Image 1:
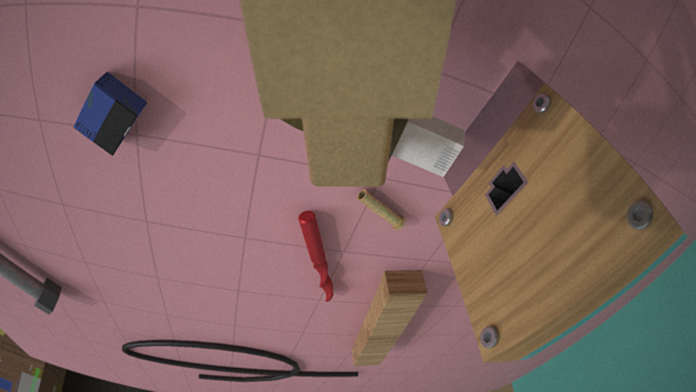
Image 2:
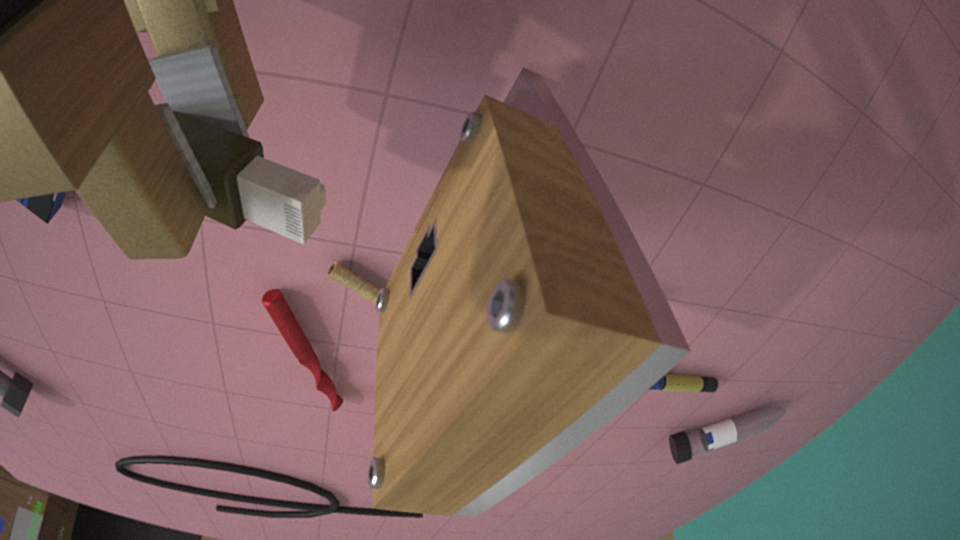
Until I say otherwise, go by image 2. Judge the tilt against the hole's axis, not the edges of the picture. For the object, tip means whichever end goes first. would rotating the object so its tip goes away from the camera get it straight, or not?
yes
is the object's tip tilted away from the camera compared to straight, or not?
no
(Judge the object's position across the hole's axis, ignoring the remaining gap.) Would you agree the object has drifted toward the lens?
Yes
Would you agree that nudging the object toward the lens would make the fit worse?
Yes
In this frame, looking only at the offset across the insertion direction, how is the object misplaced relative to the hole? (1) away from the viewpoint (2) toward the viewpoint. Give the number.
2
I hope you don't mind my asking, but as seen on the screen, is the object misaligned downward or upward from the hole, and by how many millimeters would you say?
Upward, 2.4 mm
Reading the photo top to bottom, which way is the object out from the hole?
Toward the top
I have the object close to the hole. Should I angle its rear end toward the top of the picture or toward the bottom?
Bottom
